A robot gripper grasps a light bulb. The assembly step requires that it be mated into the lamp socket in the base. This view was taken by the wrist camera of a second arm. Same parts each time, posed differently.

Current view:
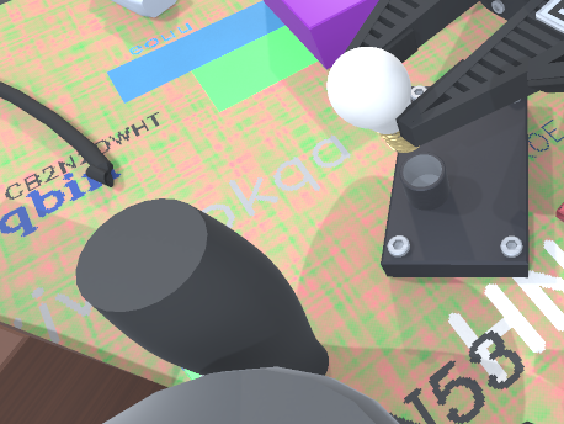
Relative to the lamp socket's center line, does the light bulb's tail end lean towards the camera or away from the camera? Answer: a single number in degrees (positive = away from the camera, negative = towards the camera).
-4
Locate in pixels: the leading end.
[407, 135]

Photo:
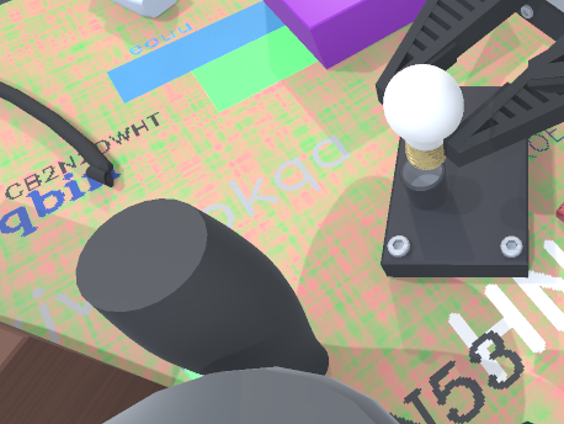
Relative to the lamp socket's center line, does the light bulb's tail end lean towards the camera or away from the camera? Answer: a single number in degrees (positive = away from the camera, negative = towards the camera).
-7
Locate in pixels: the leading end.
[426, 153]

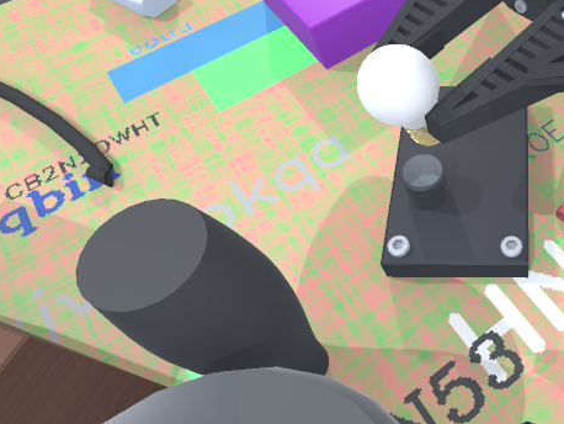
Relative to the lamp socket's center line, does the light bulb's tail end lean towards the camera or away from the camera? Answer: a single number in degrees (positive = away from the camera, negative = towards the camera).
-8
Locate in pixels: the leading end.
[430, 128]

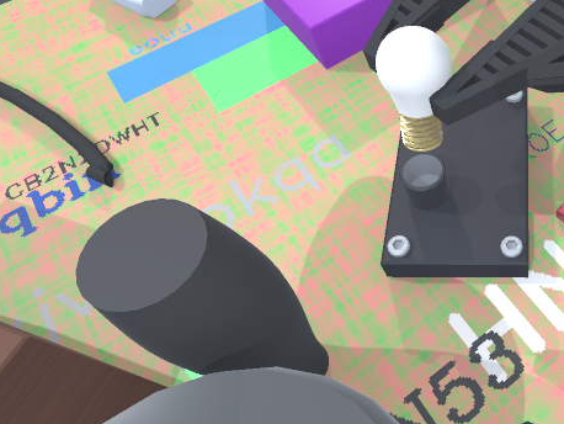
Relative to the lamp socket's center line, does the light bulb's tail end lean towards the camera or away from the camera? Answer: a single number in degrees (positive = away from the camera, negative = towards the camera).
17
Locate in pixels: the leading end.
[423, 140]

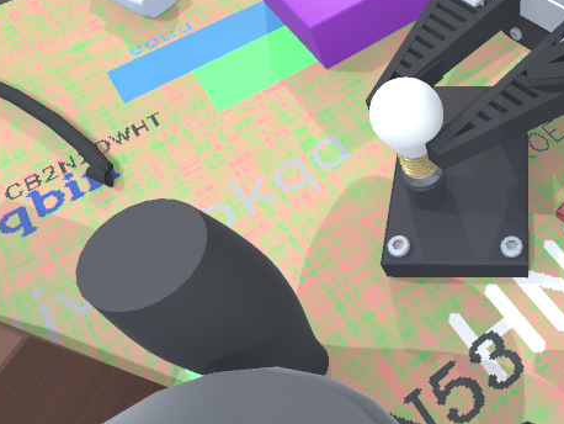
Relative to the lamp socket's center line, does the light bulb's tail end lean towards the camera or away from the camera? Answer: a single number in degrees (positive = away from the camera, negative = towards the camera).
0
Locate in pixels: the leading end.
[420, 163]

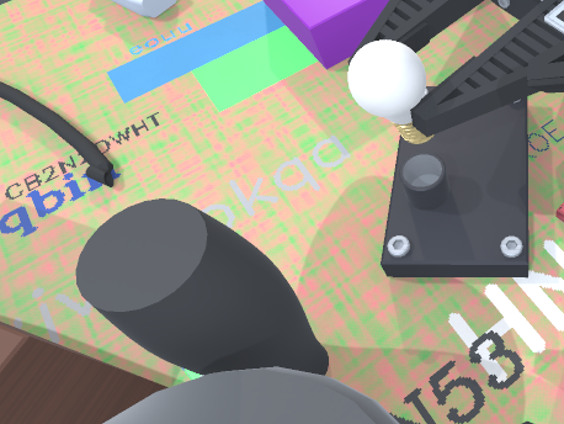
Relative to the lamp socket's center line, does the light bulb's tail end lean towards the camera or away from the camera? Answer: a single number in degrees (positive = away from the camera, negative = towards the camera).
-3
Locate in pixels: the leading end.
[420, 127]

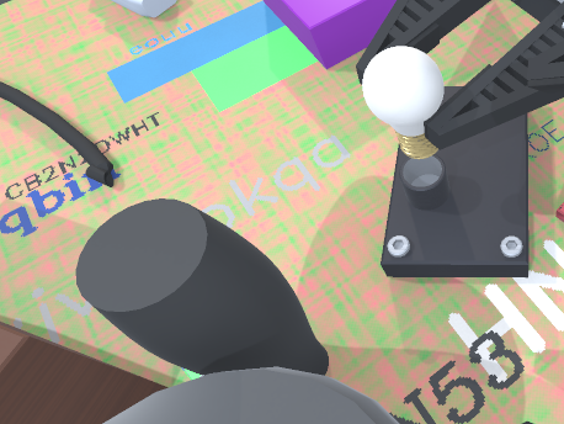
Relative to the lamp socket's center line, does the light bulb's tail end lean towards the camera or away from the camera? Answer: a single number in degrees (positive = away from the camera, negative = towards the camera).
-1
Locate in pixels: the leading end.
[421, 143]
